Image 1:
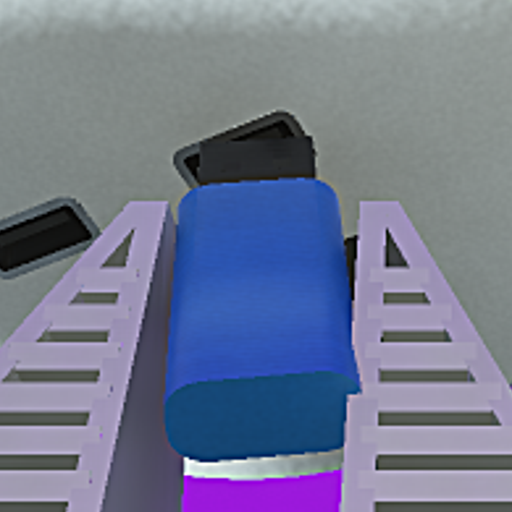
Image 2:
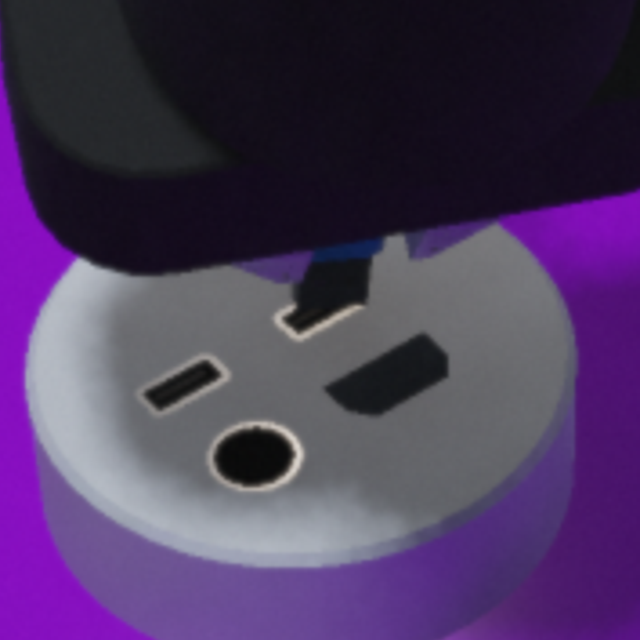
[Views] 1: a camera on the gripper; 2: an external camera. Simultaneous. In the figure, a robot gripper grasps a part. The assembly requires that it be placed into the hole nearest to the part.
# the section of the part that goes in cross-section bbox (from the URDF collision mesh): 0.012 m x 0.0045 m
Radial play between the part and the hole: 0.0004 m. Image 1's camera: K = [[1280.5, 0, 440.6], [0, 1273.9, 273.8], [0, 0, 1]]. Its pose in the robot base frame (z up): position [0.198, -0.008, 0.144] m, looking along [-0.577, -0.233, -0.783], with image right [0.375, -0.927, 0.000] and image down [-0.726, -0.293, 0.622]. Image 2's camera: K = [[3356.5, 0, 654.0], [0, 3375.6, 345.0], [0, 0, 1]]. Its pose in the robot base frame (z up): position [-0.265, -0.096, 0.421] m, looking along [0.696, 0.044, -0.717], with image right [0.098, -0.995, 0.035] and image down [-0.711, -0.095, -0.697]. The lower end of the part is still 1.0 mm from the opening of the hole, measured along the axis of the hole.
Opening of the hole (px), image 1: (244, 157)
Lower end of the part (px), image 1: (258, 156)
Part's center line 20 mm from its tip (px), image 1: (261, 260)
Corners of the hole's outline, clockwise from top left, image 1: (181, 159), (284, 118), (307, 156), (205, 194)
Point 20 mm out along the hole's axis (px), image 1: (219, 270)
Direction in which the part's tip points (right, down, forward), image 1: [-0.13, -0.57, 0.81]
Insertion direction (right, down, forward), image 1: [0.00, -0.62, 0.78]
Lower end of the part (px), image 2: (328, 300)
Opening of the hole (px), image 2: (320, 309)
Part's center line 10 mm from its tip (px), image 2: (333, 253)
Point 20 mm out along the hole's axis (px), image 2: (315, 221)
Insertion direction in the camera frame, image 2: [-0.03, 0.70, 0.72]
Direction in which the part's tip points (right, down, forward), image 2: [-0.14, 0.75, 0.64]
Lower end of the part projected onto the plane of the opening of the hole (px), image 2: (329, 304)
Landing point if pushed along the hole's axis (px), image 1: (259, 151)
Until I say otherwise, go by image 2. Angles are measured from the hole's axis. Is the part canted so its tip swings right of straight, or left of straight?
Left
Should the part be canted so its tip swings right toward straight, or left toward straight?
Right
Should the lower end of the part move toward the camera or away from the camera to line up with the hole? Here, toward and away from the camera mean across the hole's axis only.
Toward
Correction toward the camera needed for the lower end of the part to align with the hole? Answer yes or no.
Yes
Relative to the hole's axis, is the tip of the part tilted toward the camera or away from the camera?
Toward
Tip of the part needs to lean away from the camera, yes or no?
Yes
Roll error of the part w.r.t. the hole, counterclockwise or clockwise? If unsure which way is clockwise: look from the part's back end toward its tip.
Clockwise
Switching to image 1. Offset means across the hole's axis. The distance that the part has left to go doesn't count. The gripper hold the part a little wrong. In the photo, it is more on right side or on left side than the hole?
Right side
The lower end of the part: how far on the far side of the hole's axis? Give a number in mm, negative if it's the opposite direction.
-1
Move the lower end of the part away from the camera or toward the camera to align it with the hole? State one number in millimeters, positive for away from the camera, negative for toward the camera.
1
